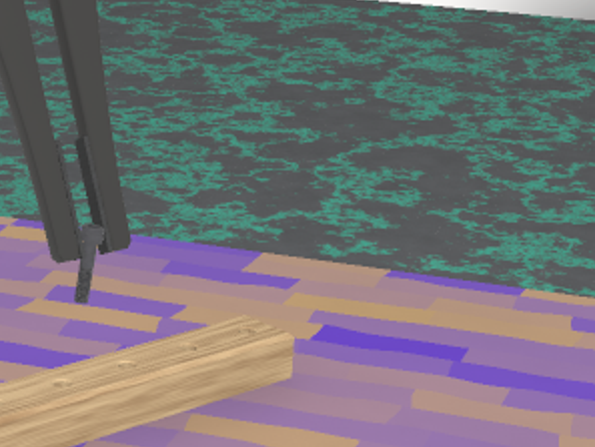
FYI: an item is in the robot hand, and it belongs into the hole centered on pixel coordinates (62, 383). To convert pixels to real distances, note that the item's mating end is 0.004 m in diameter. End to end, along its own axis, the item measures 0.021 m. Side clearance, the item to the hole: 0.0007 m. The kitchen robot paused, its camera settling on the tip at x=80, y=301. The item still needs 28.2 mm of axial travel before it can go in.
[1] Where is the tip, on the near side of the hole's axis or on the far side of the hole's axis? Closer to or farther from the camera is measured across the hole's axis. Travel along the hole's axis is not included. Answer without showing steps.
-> Near side
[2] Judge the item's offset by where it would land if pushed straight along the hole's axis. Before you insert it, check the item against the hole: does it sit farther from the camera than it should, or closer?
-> Closer
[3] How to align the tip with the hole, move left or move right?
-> Left
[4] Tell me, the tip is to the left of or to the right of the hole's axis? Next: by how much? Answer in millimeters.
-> 4.8 mm right
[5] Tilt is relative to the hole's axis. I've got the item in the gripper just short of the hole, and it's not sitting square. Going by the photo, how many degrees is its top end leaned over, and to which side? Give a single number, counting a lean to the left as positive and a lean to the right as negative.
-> -8°
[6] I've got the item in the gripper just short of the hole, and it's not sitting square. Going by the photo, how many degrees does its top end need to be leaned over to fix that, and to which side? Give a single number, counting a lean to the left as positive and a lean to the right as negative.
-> 8°
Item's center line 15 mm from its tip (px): x=89, y=247
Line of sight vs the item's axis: 73 degrees
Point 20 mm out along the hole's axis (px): x=63, y=315
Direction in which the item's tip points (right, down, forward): [-0.16, 0.93, 0.33]
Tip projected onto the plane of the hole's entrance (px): x=79, y=399
